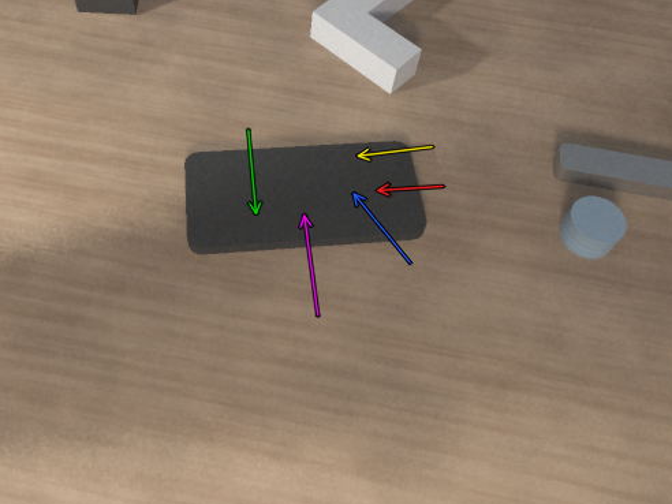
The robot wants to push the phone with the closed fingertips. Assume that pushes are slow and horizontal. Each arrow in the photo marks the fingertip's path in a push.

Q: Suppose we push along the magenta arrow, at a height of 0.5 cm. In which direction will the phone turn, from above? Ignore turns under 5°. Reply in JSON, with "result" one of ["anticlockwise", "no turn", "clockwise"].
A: {"result": "no turn"}
